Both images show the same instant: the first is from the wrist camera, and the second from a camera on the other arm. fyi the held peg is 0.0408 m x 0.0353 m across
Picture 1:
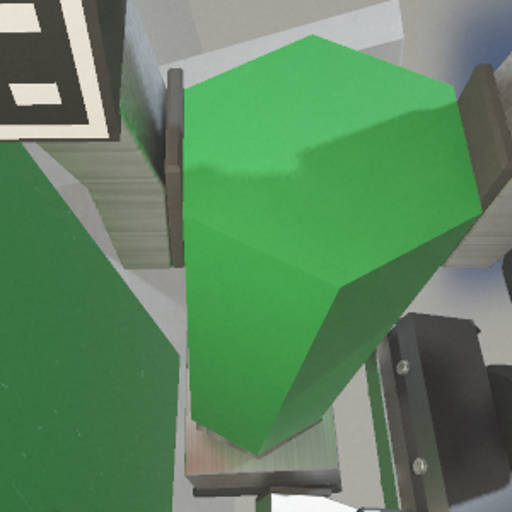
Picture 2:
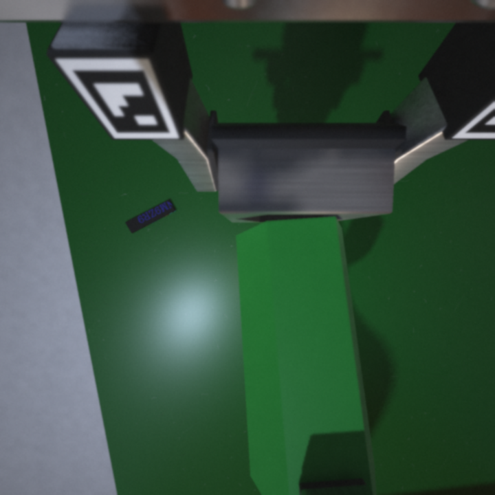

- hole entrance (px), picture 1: (255, 392)
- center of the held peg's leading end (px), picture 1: (253, 385)
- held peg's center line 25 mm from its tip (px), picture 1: (265, 345)
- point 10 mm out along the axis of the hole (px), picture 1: (252, 377)
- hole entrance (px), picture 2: (289, 219)
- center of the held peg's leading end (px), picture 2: (288, 231)
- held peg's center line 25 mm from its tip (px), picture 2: (295, 298)
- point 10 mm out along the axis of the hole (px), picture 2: (288, 245)
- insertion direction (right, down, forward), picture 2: [0.00, -1.00, -0.07]
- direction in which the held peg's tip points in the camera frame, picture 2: [-0.07, -0.99, 0.14]
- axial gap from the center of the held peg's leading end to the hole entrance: 5 mm
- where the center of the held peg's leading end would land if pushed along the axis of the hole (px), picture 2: (289, 219)
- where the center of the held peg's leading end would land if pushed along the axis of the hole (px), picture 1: (255, 392)
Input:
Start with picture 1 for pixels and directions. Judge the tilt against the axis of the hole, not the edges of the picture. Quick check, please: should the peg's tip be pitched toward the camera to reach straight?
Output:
Yes
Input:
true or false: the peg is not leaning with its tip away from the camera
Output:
false
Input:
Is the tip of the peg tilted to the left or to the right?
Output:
The tip is tilted to the left.
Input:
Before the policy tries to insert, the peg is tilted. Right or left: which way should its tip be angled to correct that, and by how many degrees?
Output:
Right, 11 degrees
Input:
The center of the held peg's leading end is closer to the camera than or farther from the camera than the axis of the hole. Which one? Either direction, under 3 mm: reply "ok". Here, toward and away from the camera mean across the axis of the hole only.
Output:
ok
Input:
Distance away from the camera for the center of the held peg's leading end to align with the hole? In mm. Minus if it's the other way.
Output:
0
